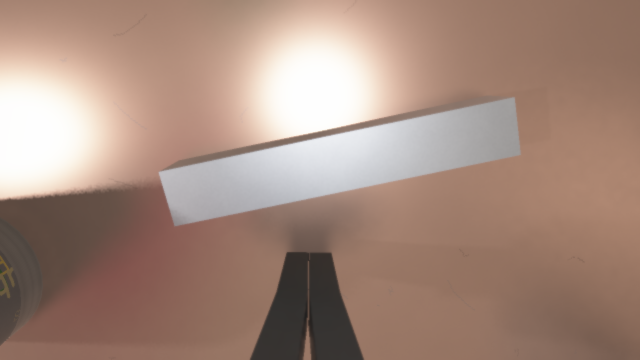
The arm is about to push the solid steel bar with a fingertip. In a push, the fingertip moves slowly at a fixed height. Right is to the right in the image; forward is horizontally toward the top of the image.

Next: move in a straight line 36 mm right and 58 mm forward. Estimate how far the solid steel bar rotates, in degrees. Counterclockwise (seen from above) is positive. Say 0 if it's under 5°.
13

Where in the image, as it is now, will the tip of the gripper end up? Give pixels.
(400, 128)
